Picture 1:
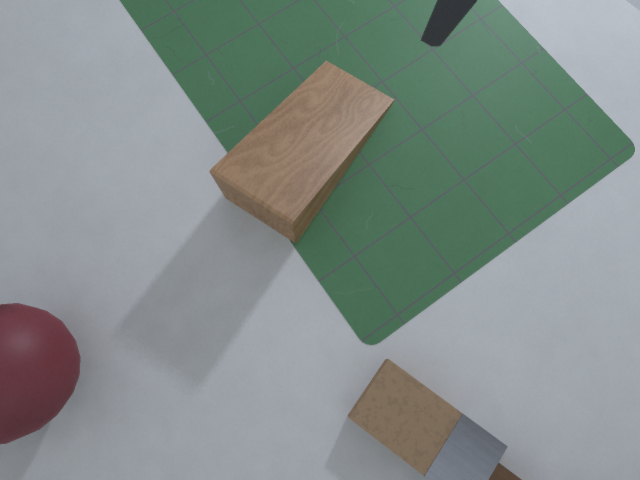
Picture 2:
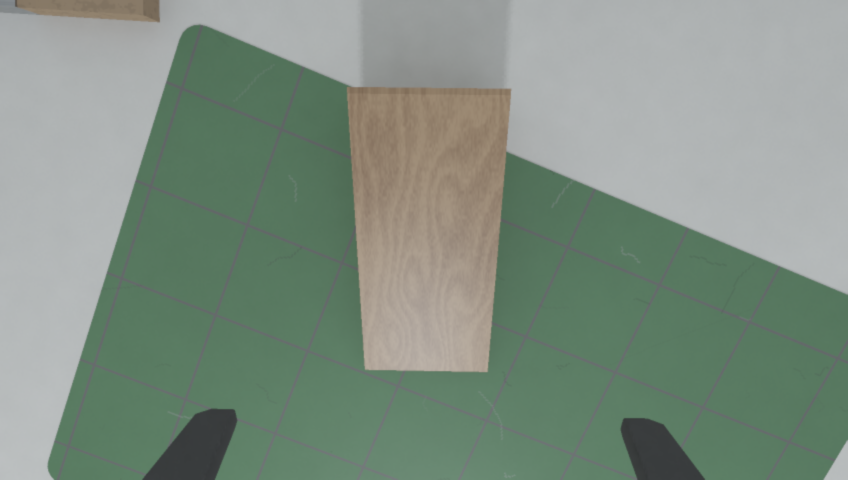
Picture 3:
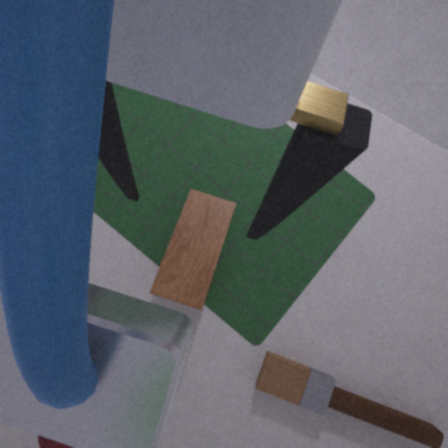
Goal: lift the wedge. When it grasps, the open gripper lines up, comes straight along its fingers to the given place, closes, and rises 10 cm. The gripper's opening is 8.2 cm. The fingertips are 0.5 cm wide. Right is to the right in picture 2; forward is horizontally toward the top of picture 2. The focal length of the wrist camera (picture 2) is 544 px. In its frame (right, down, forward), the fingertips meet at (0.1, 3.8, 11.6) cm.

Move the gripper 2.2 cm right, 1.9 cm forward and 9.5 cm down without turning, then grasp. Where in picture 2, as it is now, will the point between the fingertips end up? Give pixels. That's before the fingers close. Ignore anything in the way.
(489, 247)

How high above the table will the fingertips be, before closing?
1.3 cm

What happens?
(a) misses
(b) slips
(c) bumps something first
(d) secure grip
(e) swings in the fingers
c
